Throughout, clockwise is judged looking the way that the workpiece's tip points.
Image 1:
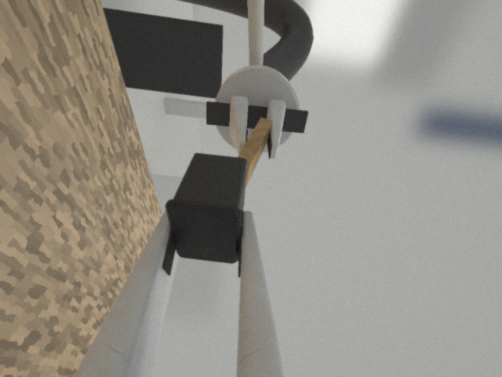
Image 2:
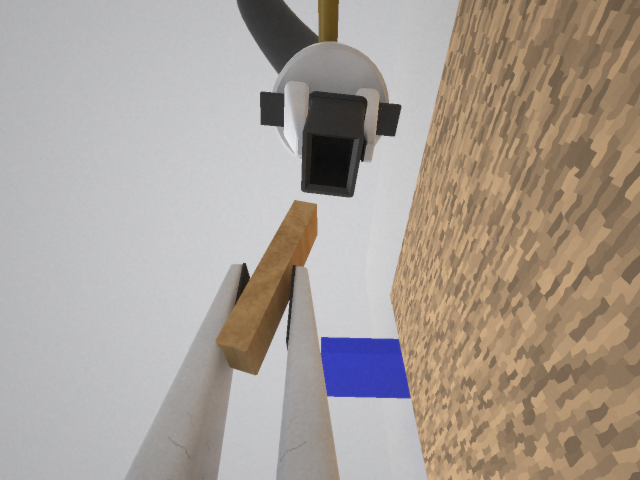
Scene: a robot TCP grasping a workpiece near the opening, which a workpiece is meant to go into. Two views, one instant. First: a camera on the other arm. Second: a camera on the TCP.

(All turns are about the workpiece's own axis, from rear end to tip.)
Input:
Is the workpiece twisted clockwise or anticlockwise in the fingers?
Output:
Anticlockwise
